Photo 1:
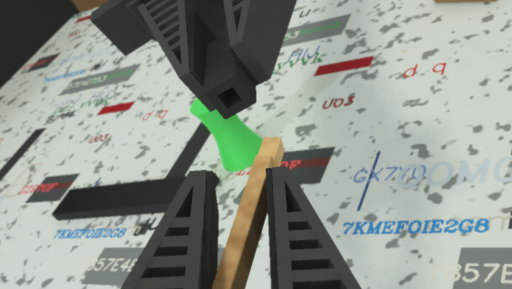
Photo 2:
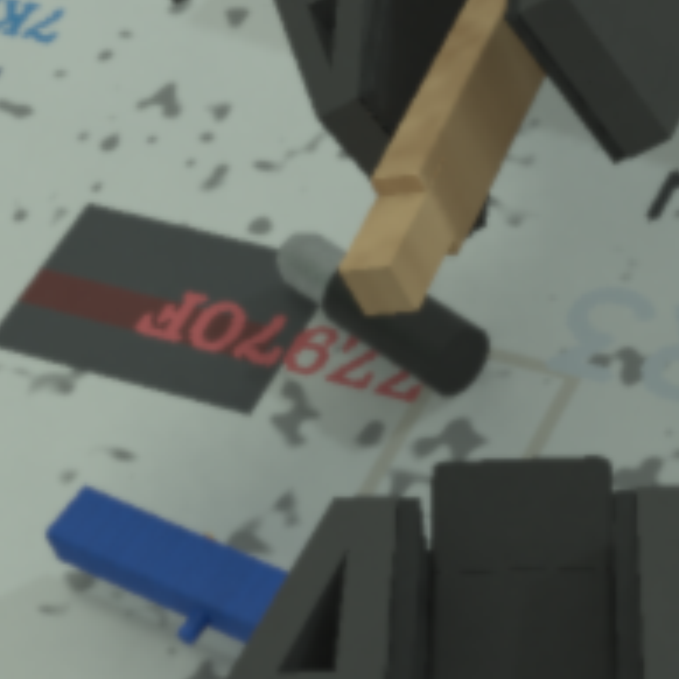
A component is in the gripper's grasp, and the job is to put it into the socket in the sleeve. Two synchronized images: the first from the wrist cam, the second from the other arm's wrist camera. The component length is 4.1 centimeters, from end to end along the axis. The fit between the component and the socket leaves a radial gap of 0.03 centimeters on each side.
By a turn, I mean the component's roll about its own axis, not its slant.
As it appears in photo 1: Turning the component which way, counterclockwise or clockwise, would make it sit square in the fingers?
Clockwise
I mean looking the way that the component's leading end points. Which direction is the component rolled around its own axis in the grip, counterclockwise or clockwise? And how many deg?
Counterclockwise, 10 degrees
